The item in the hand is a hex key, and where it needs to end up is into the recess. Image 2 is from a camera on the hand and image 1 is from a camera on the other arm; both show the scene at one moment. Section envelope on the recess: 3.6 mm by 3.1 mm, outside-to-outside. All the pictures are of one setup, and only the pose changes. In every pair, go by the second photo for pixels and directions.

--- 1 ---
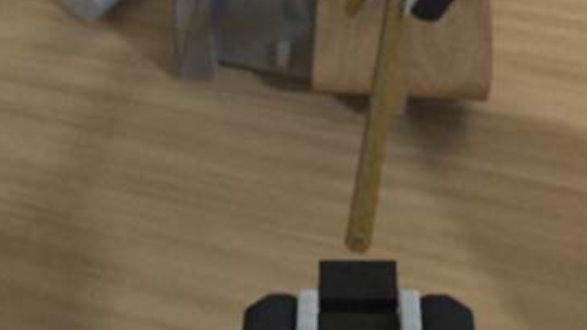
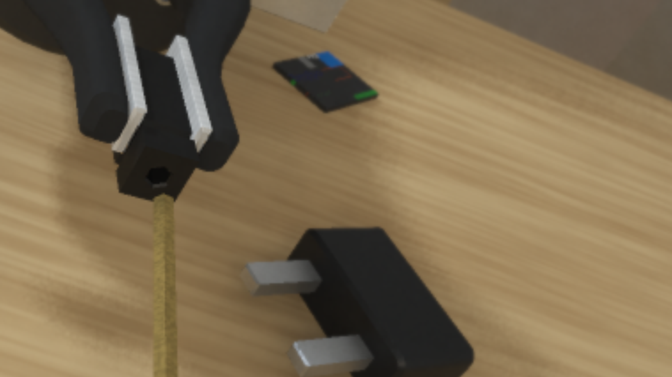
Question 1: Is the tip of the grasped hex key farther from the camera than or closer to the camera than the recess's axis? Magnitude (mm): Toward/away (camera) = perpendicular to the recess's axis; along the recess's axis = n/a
Farther, 0.1 mm

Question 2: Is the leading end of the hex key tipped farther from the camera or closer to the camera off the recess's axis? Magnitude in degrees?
Farther, 4°
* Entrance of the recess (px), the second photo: (159, 177)
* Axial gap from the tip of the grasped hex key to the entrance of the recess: 5.2 mm

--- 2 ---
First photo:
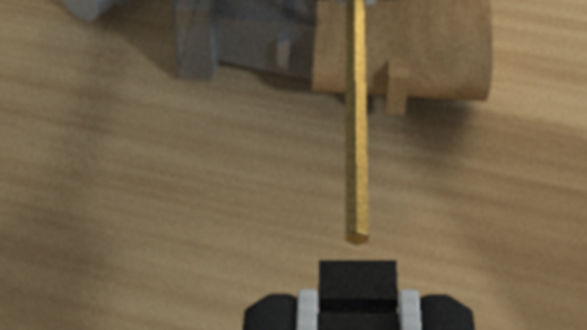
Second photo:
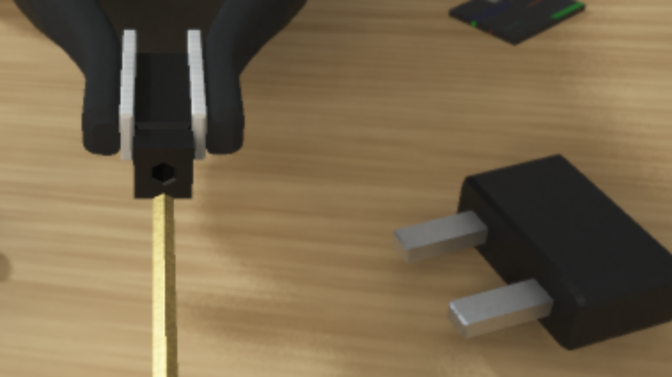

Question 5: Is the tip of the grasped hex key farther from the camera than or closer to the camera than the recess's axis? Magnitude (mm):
0.0 mm

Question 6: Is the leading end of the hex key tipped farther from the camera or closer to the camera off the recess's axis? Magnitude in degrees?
0°
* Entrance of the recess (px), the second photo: (163, 174)
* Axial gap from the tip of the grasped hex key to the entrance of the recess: 6.3 mm

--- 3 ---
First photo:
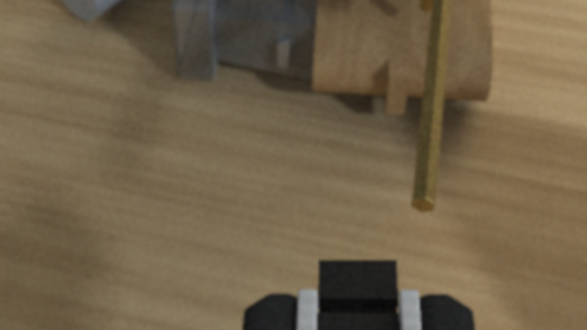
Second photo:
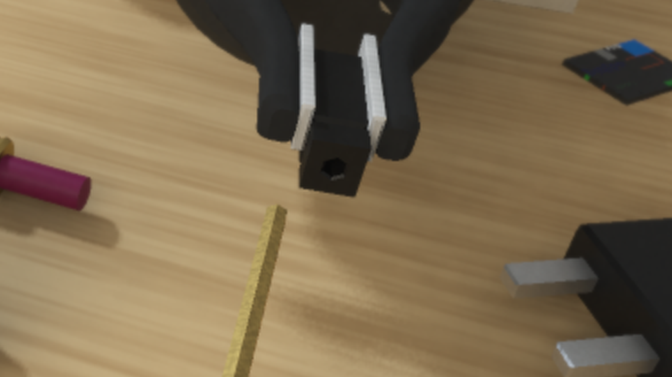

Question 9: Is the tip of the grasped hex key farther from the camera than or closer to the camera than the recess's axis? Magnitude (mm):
Closer, 1.4 mm

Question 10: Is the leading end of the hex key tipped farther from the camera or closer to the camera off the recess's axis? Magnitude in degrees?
Farther, 1°
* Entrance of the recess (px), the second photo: (334, 169)
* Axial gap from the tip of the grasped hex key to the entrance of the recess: 11.7 mm

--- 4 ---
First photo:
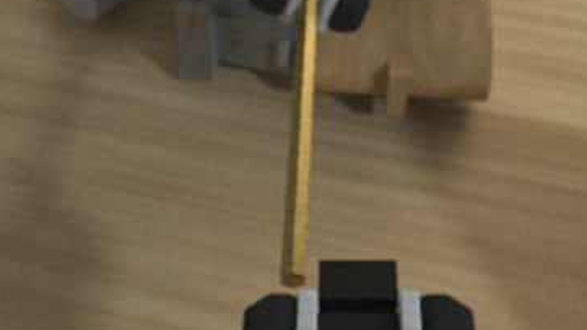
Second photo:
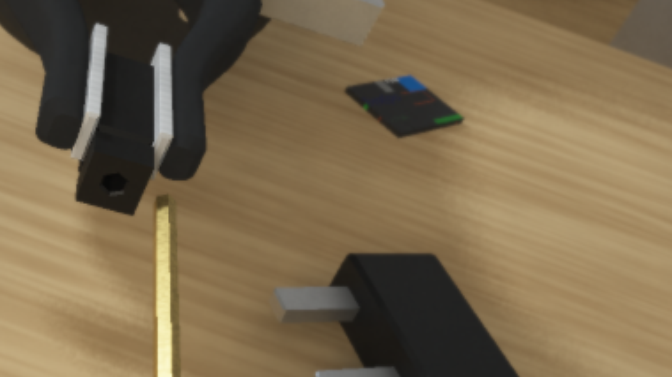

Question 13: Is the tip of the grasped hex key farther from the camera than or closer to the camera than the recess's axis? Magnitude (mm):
Farther, 2.6 mm

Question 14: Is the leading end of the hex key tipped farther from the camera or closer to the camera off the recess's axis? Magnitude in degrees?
0°
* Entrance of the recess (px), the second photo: (114, 184)
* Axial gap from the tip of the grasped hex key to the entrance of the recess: 0.4 mm
